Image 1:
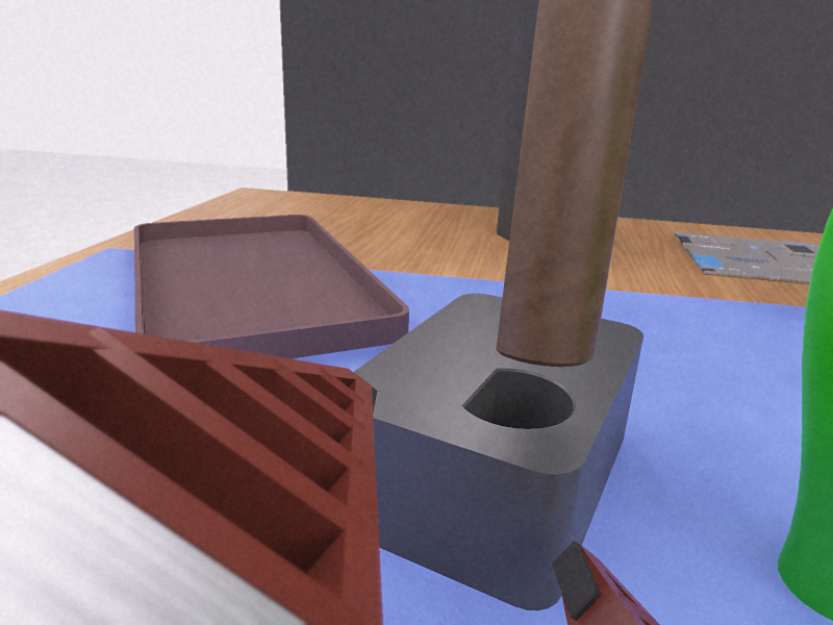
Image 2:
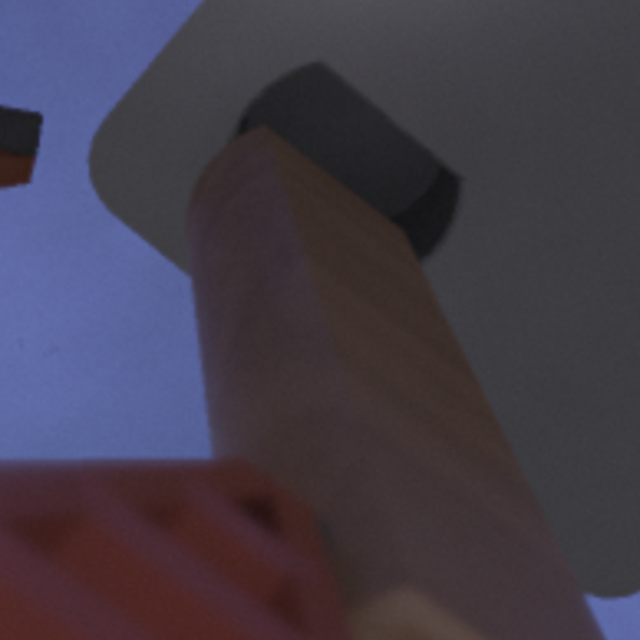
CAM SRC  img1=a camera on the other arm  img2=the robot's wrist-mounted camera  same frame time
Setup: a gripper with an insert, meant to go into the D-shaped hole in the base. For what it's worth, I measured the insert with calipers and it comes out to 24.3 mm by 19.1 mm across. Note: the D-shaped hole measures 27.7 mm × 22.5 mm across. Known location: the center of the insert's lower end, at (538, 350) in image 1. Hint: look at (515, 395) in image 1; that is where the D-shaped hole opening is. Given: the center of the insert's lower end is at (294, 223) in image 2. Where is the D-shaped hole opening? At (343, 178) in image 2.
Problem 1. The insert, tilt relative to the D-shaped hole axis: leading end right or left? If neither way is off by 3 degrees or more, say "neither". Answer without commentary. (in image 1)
neither

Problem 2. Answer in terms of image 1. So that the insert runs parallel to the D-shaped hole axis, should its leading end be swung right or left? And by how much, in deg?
Right, 1 degree
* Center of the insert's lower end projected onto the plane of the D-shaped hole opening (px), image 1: (532, 406)
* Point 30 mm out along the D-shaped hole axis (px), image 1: (528, 278)
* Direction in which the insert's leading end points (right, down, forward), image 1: [-0.09, 0.97, 0.24]

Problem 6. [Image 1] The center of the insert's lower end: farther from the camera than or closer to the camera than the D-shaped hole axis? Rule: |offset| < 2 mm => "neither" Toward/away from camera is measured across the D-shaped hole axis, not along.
Closer

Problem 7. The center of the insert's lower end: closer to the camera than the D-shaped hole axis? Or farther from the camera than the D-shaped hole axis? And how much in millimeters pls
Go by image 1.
Closer, 3.9 mm

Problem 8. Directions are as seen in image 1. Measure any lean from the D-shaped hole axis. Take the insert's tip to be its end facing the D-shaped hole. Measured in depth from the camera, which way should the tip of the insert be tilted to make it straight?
Away from the camera

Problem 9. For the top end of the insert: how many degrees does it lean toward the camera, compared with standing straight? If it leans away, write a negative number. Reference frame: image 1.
-9°
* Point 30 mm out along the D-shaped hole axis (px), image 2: (339, 235)

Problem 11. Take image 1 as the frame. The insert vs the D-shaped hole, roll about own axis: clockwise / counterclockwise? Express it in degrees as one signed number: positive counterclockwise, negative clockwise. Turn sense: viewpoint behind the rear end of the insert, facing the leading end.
+1
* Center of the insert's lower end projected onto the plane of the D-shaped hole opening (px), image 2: (299, 196)

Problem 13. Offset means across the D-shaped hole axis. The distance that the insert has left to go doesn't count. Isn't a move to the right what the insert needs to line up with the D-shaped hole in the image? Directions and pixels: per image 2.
Yes

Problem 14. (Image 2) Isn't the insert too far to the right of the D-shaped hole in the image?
No

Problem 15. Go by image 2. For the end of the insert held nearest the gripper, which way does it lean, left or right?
right

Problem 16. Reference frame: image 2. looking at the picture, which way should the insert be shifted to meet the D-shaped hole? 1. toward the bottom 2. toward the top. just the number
2
